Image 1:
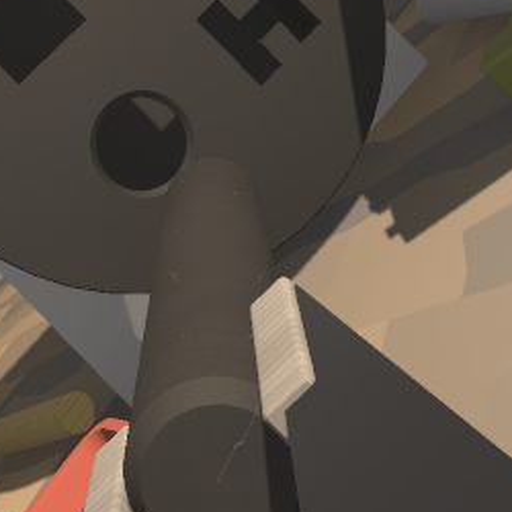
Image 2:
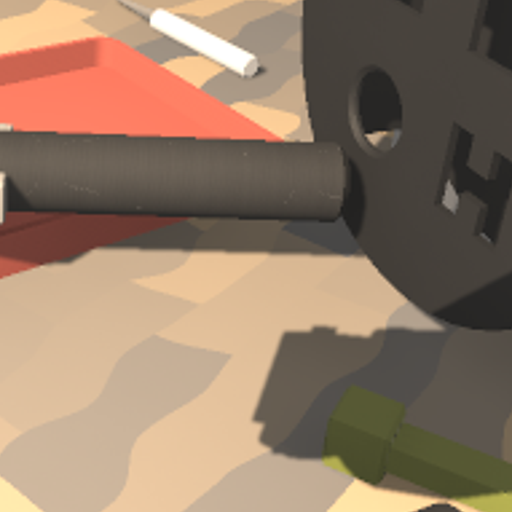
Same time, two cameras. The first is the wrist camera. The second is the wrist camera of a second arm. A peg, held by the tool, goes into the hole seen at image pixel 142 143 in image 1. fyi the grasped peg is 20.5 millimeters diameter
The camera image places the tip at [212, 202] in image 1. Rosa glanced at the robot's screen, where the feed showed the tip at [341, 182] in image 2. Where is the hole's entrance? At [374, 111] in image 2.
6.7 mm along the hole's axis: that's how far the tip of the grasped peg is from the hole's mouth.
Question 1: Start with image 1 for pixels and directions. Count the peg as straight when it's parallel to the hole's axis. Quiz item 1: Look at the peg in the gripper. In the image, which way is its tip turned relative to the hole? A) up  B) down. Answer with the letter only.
A

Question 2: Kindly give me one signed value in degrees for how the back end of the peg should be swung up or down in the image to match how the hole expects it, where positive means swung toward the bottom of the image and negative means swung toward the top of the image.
-14°

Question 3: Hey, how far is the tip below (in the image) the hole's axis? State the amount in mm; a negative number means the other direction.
13

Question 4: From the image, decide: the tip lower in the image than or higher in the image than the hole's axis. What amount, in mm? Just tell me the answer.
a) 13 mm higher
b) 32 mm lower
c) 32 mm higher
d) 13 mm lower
d

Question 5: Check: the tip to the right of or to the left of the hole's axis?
right

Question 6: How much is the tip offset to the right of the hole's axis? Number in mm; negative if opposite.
14

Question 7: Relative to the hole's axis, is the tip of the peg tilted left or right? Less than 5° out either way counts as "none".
right

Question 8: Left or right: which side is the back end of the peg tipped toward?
Left

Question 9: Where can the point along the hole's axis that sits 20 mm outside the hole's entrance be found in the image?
[160, 139]

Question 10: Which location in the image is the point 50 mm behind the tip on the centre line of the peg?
[214, 289]

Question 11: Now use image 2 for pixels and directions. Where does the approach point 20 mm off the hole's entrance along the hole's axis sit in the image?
[305, 120]

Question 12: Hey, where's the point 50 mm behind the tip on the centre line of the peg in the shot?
[148, 175]

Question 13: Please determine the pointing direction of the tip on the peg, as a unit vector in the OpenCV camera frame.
[1.00, 0.04, 0.07]

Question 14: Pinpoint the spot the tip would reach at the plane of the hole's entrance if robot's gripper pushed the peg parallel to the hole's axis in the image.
[363, 179]

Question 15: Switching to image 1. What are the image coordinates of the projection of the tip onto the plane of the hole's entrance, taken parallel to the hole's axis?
[205, 201]

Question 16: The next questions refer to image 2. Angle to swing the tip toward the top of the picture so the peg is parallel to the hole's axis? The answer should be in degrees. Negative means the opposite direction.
10
